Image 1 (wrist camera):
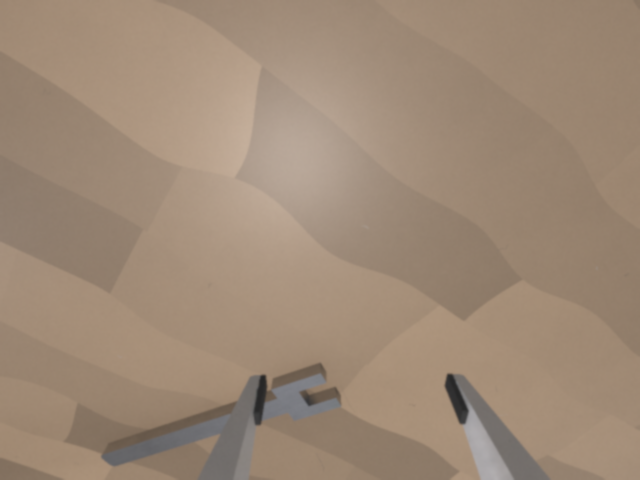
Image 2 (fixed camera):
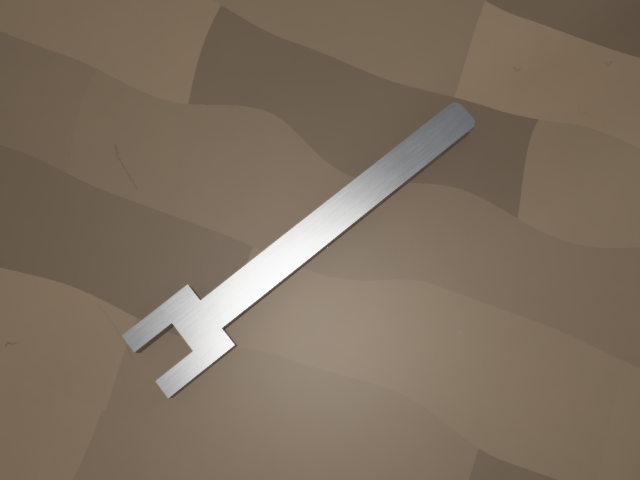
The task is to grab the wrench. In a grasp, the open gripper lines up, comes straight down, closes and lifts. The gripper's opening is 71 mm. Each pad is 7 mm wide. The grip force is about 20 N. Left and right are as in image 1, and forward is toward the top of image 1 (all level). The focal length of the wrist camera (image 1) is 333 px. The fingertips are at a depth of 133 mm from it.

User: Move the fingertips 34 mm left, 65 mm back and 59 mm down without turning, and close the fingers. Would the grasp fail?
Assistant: Yes.
